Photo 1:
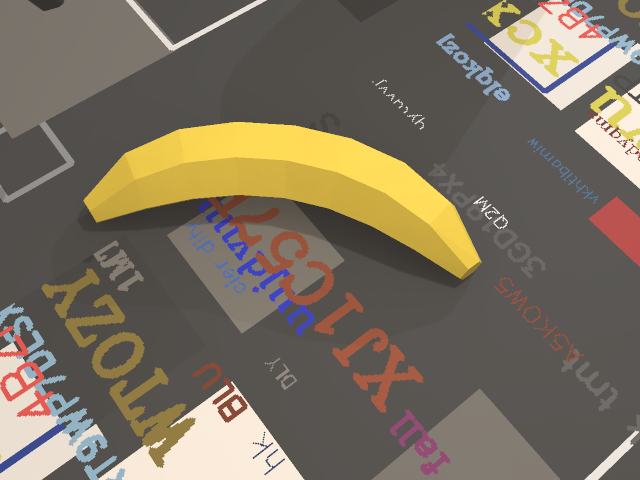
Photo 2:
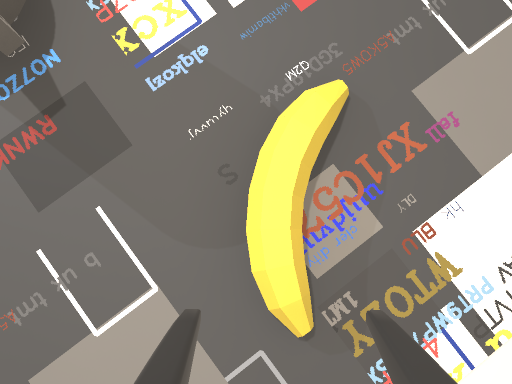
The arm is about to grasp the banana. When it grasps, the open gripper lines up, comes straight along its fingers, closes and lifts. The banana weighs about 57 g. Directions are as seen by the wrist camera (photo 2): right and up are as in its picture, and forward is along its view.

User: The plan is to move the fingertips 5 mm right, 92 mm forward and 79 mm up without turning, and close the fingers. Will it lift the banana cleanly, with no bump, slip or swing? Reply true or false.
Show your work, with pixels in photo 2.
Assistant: Open fingertips: (233, 107) and (330, 108)
Their height above the table: 29 mm
Way in: clear.
Between the pads: nothing. They close 5 mm short of it.
Answer: false

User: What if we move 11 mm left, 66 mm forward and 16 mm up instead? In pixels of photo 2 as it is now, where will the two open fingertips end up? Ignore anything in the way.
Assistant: (194, 238) and (305, 239)

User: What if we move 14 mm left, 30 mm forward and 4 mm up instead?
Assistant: (173, 282) and (308, 283)
